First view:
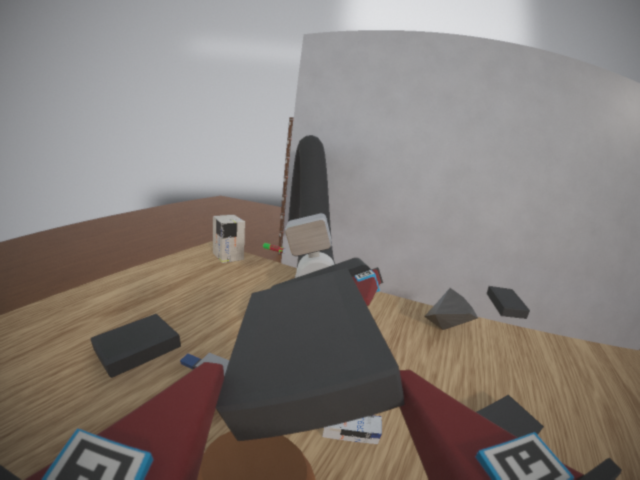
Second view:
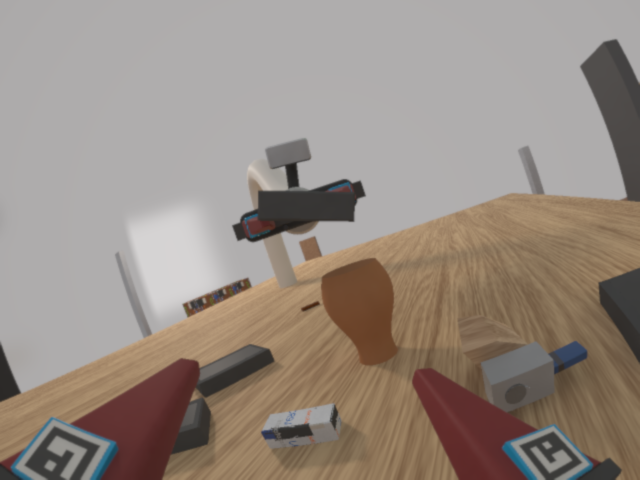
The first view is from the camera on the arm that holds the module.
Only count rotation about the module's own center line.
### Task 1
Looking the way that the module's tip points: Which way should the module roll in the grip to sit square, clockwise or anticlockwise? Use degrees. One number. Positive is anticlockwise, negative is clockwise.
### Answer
-20
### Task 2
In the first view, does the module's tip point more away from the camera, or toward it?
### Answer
Away
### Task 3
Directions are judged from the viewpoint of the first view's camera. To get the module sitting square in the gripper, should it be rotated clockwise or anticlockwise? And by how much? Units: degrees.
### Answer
Clockwise, 20°
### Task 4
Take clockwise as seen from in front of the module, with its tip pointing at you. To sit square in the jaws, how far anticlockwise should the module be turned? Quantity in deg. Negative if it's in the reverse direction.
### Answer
20
